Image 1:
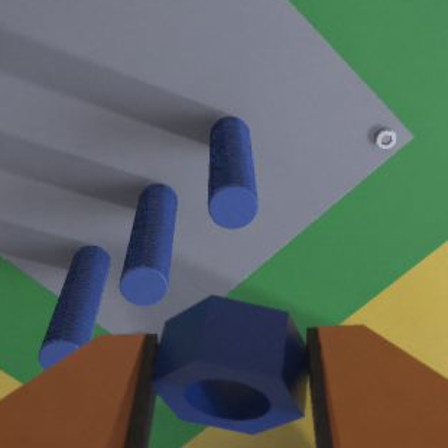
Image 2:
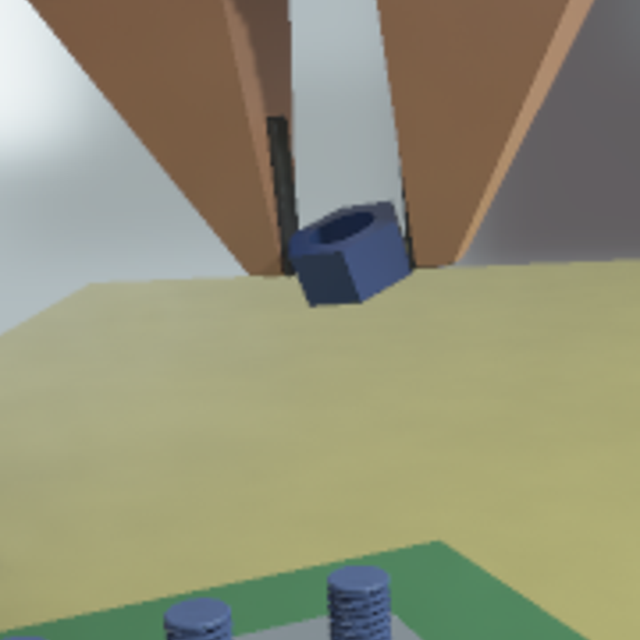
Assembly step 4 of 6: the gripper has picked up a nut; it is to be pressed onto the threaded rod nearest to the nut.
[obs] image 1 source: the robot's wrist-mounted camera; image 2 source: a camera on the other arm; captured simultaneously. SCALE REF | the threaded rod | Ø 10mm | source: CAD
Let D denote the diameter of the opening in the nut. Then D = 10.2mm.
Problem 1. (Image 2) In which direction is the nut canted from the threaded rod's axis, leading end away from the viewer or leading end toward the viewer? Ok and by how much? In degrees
15° away
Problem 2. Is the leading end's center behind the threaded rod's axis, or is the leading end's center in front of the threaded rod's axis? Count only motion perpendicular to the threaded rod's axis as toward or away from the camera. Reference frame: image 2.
Behind
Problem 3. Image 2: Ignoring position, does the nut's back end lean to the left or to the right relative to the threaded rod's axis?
Left
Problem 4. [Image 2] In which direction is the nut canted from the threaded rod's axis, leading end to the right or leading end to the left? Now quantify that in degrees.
17° right
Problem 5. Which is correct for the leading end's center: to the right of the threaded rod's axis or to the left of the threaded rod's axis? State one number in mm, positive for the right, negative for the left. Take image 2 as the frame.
2
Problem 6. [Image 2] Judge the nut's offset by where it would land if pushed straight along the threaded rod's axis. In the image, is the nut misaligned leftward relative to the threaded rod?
No
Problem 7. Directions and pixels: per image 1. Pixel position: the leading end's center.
[238, 335]
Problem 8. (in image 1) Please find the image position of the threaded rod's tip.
[233, 208]
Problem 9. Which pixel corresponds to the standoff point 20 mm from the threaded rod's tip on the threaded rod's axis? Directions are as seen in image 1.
[235, 267]
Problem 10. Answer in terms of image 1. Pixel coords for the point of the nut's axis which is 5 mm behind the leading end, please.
[232, 372]
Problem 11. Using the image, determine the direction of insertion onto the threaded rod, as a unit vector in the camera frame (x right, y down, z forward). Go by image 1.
[-0.08, -0.42, 0.90]
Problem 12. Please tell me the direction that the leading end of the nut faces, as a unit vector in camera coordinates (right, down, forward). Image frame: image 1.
[0.12, -0.70, 0.71]
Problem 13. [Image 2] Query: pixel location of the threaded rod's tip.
[357, 576]
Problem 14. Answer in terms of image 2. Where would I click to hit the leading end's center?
[360, 279]
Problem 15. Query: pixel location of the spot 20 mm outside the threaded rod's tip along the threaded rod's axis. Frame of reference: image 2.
[352, 452]
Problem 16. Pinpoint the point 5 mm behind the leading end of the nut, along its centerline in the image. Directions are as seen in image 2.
[349, 249]
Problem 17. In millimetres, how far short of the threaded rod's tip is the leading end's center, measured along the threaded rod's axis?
45 mm
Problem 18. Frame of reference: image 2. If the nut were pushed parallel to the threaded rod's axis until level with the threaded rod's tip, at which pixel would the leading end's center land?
[371, 559]
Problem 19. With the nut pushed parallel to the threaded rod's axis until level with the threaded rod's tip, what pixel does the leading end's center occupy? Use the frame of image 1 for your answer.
[231, 175]
